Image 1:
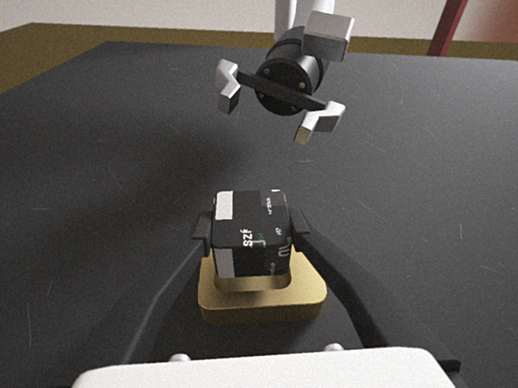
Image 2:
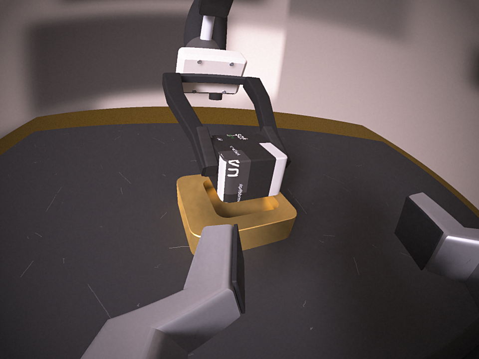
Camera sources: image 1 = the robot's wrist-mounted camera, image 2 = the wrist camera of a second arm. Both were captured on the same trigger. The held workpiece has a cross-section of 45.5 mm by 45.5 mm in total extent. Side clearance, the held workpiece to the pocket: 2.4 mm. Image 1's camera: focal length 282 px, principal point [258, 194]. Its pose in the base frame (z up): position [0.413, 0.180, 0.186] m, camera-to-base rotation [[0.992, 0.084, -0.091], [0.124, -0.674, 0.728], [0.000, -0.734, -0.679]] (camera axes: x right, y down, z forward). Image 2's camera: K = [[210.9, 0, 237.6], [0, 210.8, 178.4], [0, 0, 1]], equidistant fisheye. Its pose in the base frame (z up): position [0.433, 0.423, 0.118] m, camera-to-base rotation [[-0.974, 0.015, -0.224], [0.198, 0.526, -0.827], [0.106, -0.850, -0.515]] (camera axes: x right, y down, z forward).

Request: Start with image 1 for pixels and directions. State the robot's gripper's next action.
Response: It's lined up and straight, so guide it straight in.
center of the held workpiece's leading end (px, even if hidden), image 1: [251, 246]
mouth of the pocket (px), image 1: [251, 256]
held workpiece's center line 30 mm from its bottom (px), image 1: [250, 216]
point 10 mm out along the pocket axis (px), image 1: [251, 248]
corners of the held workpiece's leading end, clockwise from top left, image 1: [219, 223], [280, 220], [288, 274], [216, 277]
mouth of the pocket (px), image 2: [239, 193]
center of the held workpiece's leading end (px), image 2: [241, 182]
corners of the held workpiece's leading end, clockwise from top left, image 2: [206, 171], [254, 166], [280, 194], [223, 203]
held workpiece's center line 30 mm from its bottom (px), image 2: [246, 145]
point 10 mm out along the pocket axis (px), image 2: [241, 182]
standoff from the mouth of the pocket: 11 mm
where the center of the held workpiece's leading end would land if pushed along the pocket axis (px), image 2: [239, 193]
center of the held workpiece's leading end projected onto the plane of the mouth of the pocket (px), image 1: [251, 256]
